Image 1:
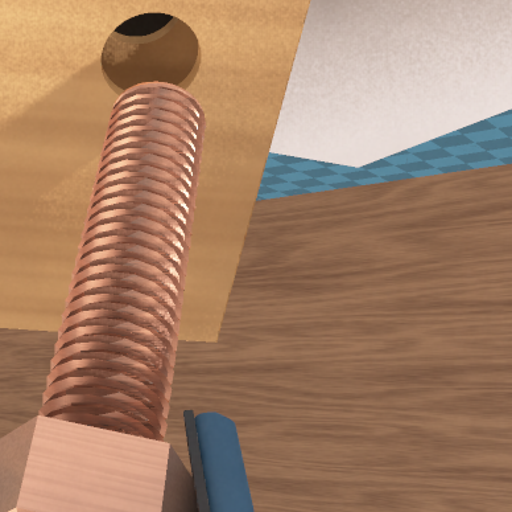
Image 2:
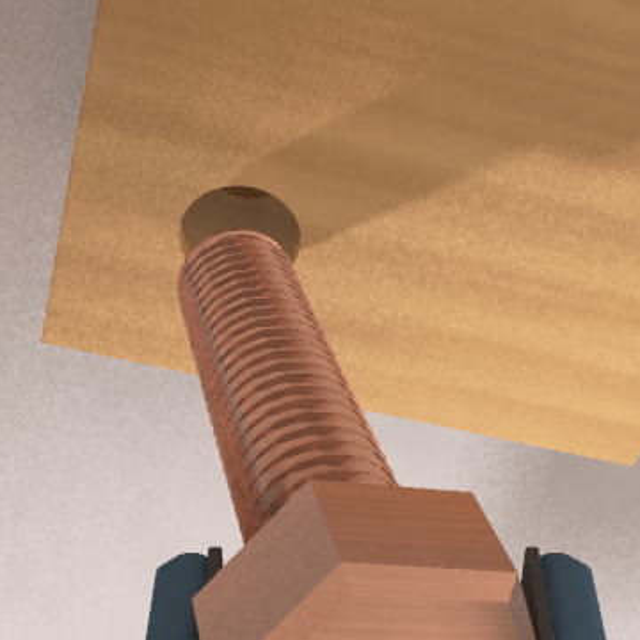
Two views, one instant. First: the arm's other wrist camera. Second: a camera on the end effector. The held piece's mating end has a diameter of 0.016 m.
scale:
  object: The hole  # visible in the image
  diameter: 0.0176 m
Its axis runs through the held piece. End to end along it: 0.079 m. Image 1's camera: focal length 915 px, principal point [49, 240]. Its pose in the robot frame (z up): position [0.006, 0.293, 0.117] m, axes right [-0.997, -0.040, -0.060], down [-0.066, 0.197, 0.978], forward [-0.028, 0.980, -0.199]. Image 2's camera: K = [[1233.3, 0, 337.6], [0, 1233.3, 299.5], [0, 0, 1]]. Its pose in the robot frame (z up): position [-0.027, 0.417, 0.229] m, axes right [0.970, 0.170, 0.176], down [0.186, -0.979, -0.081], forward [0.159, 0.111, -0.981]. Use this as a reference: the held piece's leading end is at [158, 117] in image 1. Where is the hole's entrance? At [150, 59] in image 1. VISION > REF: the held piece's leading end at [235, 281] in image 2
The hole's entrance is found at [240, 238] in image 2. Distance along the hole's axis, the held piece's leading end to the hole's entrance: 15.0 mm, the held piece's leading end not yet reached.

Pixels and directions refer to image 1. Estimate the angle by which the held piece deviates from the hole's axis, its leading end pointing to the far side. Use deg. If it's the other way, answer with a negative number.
-8

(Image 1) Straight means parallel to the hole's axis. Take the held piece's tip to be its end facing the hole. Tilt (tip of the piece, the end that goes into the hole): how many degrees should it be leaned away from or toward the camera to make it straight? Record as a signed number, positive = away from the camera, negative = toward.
8°

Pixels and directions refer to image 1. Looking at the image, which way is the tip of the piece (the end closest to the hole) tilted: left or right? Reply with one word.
right

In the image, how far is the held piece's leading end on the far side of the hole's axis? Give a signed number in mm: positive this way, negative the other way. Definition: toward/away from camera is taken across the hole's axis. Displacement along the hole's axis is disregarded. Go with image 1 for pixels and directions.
3

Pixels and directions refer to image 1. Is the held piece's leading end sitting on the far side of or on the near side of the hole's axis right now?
Far side

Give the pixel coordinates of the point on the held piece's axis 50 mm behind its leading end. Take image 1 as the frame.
[112, 368]

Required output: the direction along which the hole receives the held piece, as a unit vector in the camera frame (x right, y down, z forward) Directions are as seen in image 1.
[0.00, -0.60, 0.80]

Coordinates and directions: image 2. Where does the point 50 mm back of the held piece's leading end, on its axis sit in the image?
[315, 498]

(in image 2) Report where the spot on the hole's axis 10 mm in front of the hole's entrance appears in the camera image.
[235, 277]

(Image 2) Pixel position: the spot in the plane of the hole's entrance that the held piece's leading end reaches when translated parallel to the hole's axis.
[242, 220]

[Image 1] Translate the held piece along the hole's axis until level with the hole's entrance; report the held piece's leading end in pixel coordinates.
[150, 75]

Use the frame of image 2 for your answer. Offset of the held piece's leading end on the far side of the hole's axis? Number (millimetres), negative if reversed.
-3

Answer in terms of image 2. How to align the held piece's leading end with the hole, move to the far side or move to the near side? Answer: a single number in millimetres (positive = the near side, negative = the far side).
-3

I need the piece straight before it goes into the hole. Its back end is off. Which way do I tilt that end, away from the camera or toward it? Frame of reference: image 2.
Away from the camera.

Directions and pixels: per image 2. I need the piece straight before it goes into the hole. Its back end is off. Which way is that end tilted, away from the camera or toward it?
Toward the camera.
